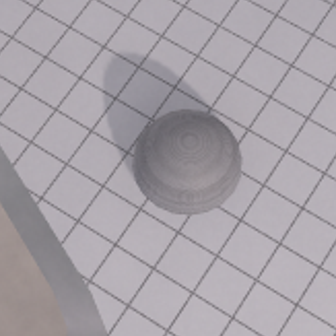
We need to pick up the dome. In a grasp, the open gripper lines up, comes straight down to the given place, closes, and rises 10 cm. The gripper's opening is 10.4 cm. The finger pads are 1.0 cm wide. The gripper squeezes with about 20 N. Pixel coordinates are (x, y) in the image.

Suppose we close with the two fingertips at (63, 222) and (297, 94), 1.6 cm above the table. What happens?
It slips out of the fingers as they lift.
